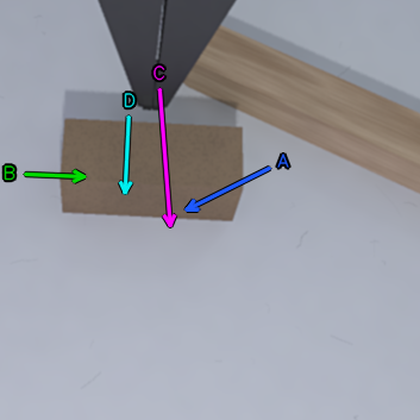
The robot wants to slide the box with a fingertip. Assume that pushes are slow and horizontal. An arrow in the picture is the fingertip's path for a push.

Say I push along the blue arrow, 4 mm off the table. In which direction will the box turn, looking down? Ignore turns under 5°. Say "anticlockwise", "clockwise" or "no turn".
clockwise
